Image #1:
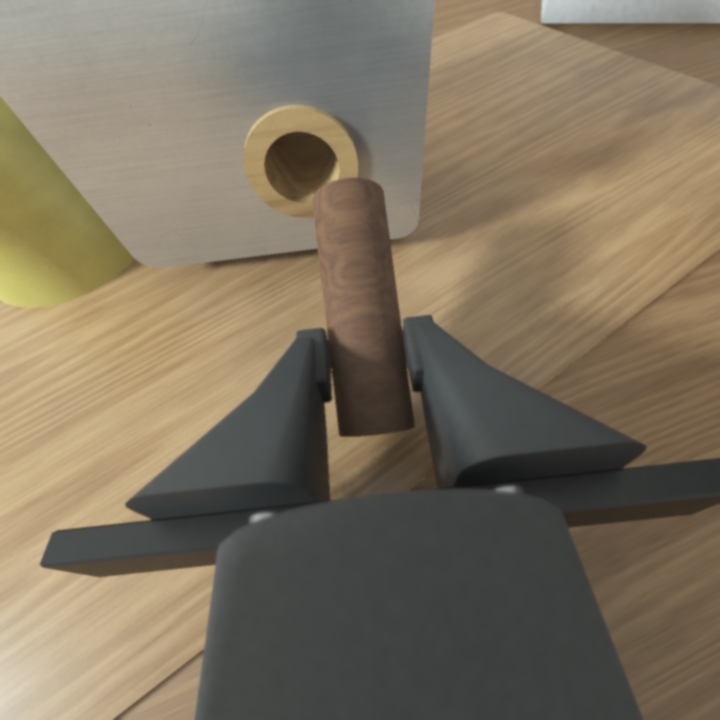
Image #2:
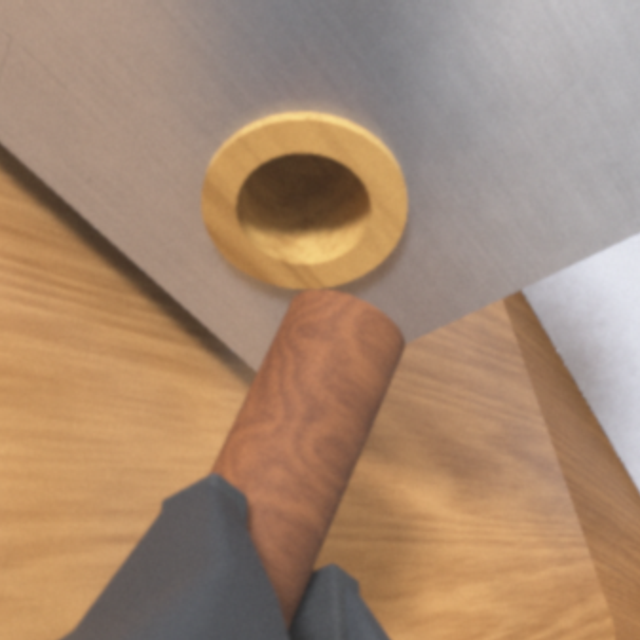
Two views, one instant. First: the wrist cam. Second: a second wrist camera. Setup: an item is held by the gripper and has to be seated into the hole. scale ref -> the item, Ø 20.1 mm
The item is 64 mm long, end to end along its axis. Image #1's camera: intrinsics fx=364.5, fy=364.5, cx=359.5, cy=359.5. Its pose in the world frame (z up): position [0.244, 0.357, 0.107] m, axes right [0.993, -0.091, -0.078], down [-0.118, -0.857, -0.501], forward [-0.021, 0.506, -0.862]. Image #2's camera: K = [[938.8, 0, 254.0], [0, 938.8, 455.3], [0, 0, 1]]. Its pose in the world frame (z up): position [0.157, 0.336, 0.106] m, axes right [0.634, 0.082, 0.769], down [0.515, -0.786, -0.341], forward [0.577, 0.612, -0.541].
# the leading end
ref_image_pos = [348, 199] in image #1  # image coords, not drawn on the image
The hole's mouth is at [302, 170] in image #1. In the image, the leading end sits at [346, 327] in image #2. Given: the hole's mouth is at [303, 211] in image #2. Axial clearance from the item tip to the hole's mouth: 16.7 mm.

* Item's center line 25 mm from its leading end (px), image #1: [359, 285]
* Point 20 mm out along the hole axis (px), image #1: [303, 213]
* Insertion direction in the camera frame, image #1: [-0.09, -0.86, 0.51]
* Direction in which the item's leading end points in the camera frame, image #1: [-0.12, -0.99, 0.10]
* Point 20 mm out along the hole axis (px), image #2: [296, 293]
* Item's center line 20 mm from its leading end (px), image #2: [300, 432]
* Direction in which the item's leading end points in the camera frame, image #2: [0.40, -0.86, 0.32]
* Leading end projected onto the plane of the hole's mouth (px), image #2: [348, 260]
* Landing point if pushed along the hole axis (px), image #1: [344, 164]
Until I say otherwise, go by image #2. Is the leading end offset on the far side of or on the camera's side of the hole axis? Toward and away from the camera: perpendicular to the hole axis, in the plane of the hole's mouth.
Far side
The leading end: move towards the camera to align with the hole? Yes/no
Yes
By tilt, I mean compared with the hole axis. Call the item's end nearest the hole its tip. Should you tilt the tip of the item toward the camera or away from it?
away
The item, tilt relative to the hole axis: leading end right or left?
Right
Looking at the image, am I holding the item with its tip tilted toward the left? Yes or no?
No
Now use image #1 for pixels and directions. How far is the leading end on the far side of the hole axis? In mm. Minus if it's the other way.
-1.5
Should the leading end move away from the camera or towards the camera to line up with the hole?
Away
